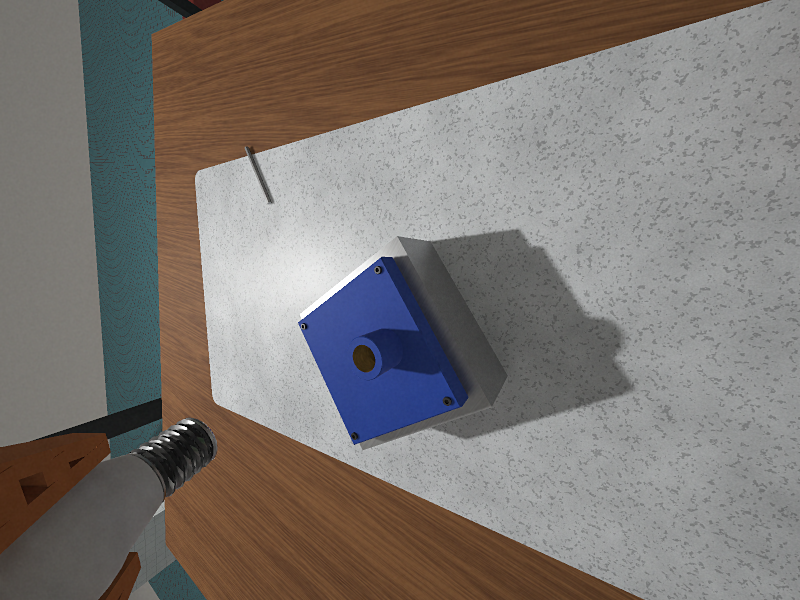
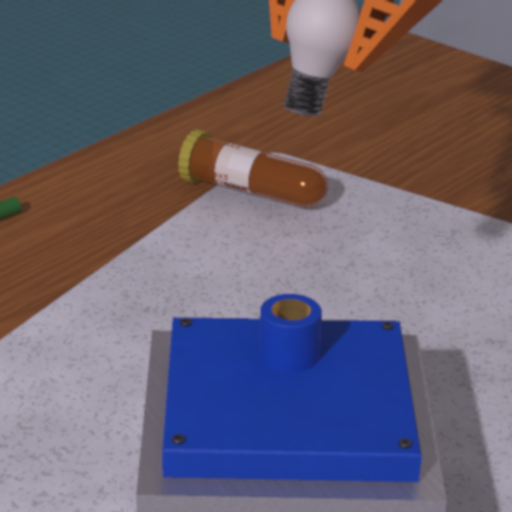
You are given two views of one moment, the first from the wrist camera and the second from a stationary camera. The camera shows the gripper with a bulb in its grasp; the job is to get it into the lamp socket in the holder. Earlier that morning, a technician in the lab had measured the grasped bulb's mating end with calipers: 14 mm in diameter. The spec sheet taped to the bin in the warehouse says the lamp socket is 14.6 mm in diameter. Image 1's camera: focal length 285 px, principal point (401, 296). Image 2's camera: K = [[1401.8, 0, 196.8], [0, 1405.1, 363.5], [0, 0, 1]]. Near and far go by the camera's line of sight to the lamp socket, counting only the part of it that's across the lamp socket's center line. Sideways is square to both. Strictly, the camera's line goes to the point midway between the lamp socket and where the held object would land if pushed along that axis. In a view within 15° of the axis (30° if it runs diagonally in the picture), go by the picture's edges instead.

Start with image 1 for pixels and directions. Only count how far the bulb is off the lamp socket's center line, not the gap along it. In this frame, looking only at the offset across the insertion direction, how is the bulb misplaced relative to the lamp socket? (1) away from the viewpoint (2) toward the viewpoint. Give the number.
2
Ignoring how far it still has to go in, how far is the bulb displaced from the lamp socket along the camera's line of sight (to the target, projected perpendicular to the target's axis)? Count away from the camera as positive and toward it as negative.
-5.3 mm
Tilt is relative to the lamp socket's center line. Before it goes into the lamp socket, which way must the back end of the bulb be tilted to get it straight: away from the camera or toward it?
The back end must be tilted 9° away from the camera.
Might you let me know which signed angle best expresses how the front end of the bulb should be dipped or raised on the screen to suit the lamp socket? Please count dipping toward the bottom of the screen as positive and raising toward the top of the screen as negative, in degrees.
+12°
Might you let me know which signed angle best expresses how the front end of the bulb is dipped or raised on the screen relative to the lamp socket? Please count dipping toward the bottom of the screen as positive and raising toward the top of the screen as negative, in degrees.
-12°
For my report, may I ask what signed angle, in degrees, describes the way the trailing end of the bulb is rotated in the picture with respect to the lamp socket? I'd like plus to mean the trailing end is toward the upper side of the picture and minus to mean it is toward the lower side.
-12°
